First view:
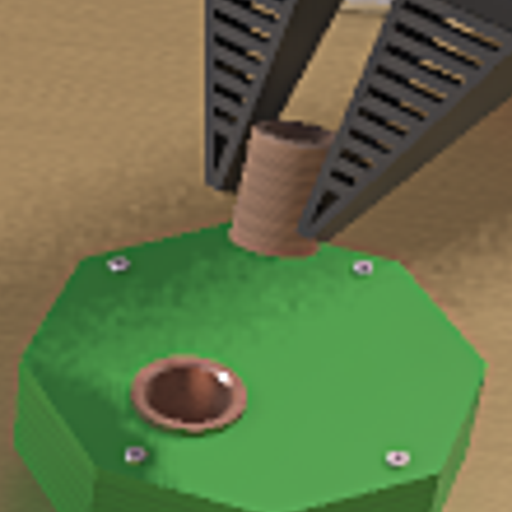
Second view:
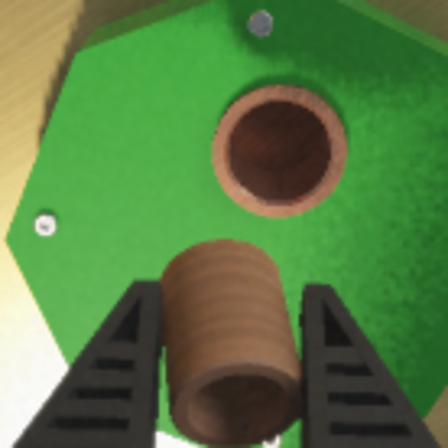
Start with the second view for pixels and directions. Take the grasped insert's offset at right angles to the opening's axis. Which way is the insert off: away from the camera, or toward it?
away
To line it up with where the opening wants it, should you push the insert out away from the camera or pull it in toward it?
Pull in
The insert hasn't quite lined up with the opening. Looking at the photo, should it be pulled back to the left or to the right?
It should be pulled back to the right.
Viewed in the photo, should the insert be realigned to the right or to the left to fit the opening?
Right
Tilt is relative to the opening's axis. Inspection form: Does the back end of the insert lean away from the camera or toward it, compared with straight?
The back end leans 18° away from the camera.
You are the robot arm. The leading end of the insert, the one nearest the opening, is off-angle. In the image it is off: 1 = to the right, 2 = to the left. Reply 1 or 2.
2
